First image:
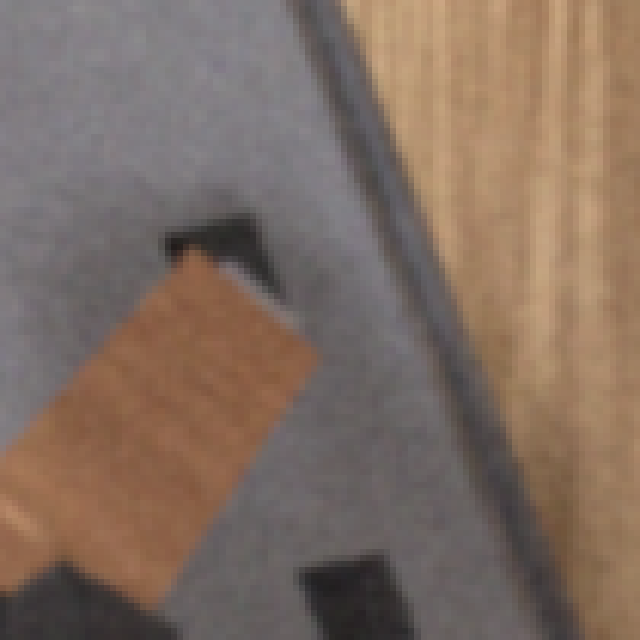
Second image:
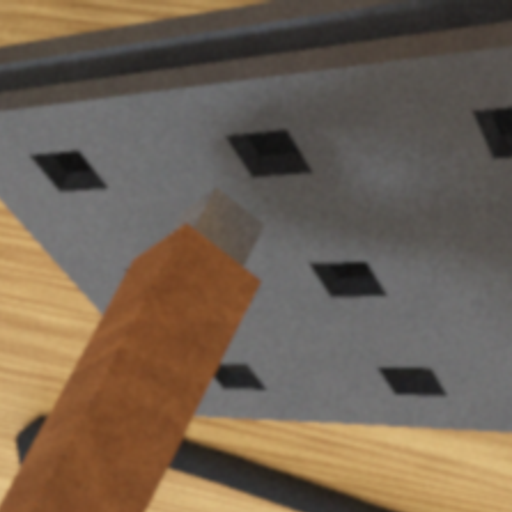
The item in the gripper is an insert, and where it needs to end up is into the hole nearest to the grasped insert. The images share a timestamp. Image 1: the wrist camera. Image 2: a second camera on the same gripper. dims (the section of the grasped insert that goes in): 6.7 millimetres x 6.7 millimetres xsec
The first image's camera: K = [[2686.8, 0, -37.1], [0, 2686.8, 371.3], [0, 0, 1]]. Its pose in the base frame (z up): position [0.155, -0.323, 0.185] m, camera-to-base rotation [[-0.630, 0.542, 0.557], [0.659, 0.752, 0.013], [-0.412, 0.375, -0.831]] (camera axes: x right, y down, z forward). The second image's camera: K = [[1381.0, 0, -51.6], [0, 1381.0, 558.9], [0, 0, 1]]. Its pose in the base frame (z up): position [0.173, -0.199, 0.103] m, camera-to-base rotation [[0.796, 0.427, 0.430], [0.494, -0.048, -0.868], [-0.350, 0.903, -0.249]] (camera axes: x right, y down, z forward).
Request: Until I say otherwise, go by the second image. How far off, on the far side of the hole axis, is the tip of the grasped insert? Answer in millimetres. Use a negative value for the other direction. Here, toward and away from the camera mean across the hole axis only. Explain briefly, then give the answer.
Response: The second image: leading end at x=223, y=216, hole at x=269, y=154
The first image: leading end at x=236, y=324, hole at x=223, y=272
Let g be the gap along the axis, d the offset away from the second image's camera, and s the offset to the right in the second image
s ≈ -2.4 mm
In the second image it looks 7.4 mm out along the axis: 0.83 g + 0.56 d = 7.4
In the first image it looks 3.1 mm across the axis (right is positive): -0.89 d + 0.46 s = 3.1
Solving: g = 12.1 mm, d = -4.7 mm
So: -4.7
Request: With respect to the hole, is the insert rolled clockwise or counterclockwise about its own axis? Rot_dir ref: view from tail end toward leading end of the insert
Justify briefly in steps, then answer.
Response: Across its leading end, its midline runs from x=199, y=198 to x=247, y=235
Matched to the hole, that would run from x=211, y=194 to x=235, y=238
So it's rolled about 31° counterclockwise
So: counterclockwise
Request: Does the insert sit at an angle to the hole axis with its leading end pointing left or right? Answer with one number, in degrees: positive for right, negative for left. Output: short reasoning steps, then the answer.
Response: Leading end at x=223, y=216
30 mm back along its center line: x=105, y=442
If it were straight, that would be at x=134, y=465
The difference has a component of 35.0 px left
At about 9.94 px/mm, that's 35.0 / 9.94 = 3.5 mm
Its tail end leans asin(3.5 / 30) = 7° that way, so its leading end points right
So: 7
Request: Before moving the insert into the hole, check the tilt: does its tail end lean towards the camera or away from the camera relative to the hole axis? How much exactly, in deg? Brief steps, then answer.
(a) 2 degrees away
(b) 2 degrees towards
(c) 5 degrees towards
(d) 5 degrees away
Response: If it were straight, the insert would be seen about 59° from end-on
It's seen about 54° from end-on
Its tail end leans 59 - 54 = 5° towards the camera, so its leading end points away from the camera
So: c
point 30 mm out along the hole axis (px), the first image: x=68, y=433
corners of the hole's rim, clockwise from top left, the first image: x=158, y=237, x=250, y=210, x=288, y=306, x=196, y=331
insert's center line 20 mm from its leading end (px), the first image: x=164, y=414
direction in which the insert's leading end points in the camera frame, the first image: [0.31, -0.30, 0.90]
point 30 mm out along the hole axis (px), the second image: x=187, y=387
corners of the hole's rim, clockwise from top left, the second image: x=224, y=135, x=286, y=129, x=313, y=172, x=252, y=177
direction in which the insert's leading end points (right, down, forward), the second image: [0.46, -0.83, 0.31]
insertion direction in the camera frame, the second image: [0.35, -0.90, 0.25]
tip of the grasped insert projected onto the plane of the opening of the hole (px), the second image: x=256, y=123
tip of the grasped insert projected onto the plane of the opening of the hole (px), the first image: x=290, y=264
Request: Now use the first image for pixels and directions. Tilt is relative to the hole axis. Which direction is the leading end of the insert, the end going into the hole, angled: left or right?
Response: left
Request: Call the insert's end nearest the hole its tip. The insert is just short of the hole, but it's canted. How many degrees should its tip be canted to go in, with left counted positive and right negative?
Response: -6°
